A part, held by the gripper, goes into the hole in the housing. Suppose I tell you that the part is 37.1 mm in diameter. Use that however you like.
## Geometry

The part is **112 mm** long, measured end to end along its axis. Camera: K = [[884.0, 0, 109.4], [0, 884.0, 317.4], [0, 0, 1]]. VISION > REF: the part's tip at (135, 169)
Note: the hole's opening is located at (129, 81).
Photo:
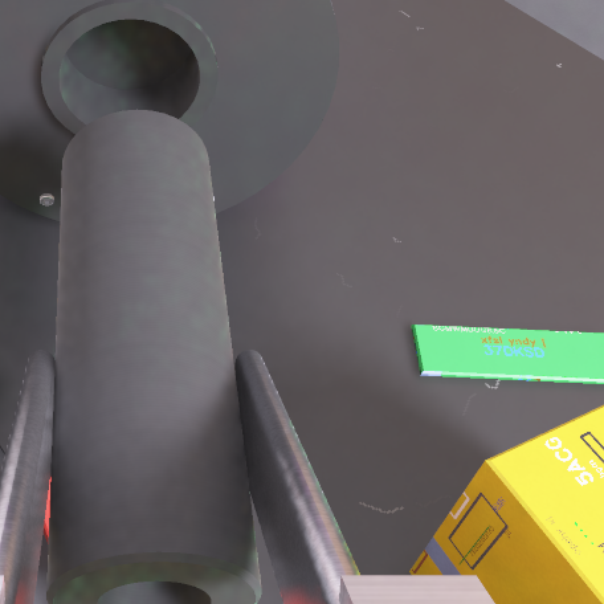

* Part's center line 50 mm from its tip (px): (142, 323)
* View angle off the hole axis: 37.0 deg
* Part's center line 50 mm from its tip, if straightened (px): (139, 326)
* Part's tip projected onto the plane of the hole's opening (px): (133, 97)
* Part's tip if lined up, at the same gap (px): (131, 153)

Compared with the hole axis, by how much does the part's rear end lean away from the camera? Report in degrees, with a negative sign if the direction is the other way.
-1.3

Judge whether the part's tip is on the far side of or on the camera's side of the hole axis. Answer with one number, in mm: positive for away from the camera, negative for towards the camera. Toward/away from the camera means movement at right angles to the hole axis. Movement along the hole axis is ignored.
5

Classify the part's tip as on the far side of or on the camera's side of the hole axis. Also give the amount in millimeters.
Far side, 5 mm

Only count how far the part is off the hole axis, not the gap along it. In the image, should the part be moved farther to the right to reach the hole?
No

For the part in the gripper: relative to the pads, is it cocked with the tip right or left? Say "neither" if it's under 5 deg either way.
neither
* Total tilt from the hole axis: 1.4 deg
